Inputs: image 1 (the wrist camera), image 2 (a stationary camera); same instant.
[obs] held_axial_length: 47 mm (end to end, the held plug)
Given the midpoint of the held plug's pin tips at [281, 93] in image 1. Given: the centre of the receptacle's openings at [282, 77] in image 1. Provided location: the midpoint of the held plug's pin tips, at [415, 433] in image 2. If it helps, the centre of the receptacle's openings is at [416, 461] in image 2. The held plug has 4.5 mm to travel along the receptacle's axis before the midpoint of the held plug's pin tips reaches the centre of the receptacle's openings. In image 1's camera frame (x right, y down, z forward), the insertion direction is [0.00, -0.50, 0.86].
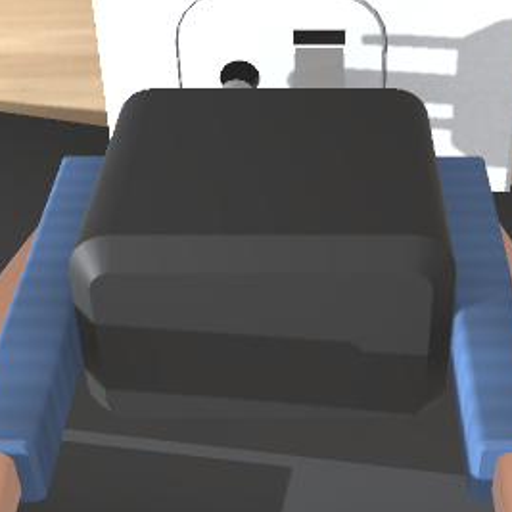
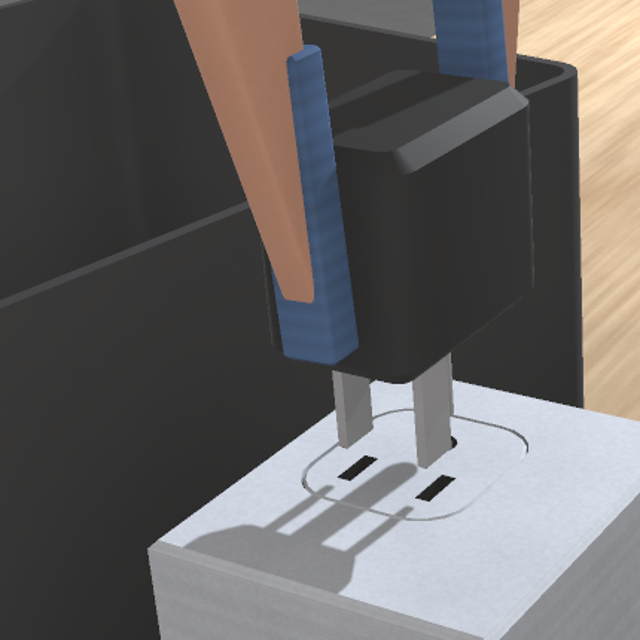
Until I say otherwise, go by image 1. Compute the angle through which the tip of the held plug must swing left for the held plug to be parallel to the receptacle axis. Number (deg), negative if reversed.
0.0
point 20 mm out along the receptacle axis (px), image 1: [276, 159]
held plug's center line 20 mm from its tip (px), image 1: [275, 180]
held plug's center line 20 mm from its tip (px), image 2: [406, 300]
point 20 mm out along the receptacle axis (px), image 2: [407, 331]
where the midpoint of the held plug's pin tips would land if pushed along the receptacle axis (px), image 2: [417, 461]
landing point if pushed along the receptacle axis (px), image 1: [282, 76]
